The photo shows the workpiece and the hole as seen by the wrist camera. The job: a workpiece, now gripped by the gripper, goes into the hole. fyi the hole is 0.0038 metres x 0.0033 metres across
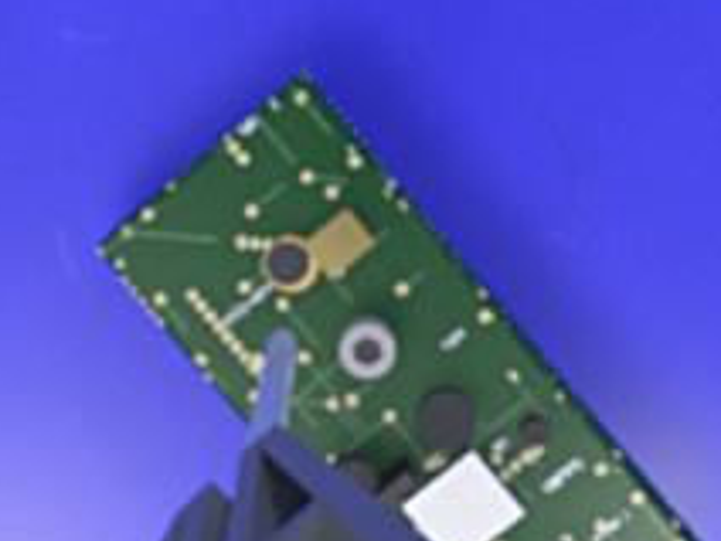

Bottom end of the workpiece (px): (282, 342)
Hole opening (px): (367, 351)
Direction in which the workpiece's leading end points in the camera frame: [0.09, -0.14, 0.99]

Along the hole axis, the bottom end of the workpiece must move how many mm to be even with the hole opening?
Hard to tell when looking along the axis: about 12 to 35 mm. A look from the side would settle it.
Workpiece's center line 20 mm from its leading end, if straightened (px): (275, 384)
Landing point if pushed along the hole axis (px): (288, 308)
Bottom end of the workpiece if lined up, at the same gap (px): (369, 389)

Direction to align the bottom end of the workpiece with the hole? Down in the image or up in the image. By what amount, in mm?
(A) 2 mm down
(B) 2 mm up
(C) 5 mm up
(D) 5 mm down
D

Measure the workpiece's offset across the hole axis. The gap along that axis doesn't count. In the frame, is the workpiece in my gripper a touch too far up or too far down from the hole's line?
up

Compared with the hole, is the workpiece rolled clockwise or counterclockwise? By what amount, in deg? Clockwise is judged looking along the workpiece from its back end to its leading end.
Unclear from this view: probably between 23° clockwise and 7° counterclockwise. I'd look again from closer, or from another side.

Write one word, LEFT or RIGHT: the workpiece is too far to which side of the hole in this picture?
LEFT
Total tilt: 0°
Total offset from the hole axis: 11 mm
